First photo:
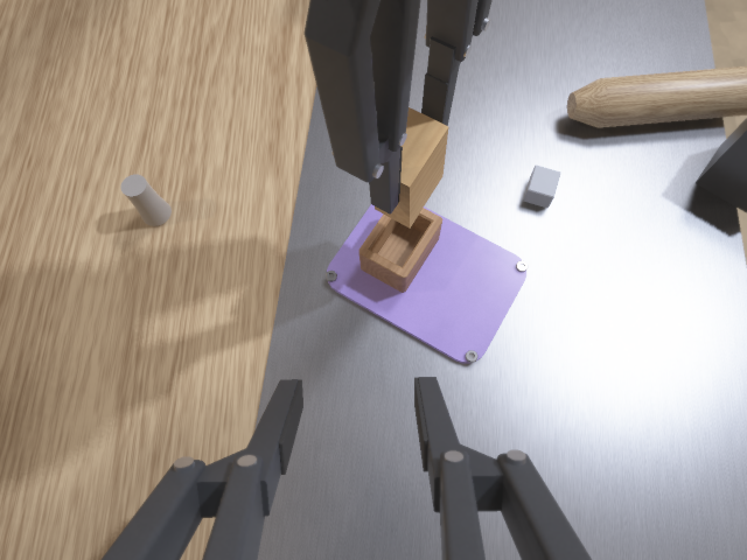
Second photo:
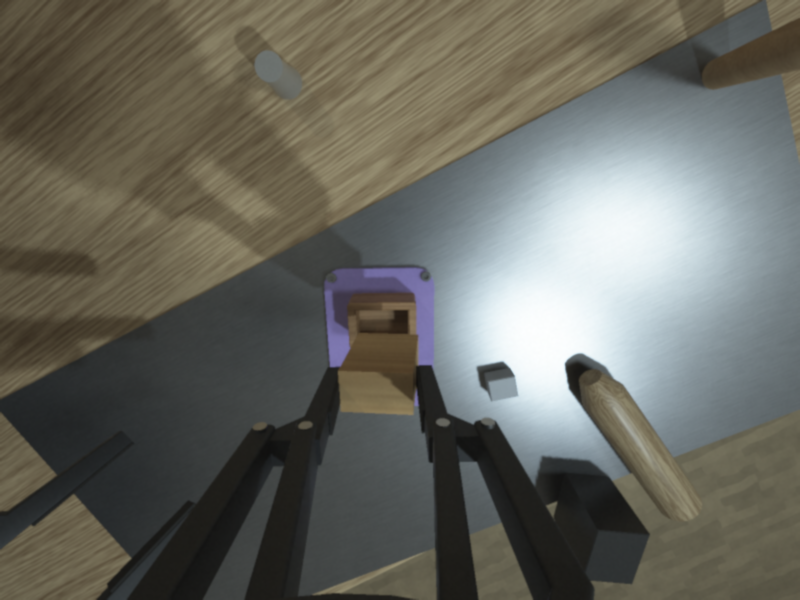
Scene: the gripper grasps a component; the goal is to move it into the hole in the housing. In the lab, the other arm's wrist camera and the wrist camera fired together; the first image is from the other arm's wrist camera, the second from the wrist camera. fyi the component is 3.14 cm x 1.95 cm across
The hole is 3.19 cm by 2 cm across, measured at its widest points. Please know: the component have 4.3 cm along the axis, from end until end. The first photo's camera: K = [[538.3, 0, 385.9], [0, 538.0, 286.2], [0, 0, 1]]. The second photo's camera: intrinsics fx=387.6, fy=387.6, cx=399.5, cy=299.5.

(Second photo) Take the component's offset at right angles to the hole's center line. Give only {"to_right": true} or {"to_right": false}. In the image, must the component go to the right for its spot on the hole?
{"to_right": false}
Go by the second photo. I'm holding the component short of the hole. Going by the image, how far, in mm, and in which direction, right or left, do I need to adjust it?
5.4 mm, left
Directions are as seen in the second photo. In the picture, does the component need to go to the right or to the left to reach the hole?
It needs to go to the left.
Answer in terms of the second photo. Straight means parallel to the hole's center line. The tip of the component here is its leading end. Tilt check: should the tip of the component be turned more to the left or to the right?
left
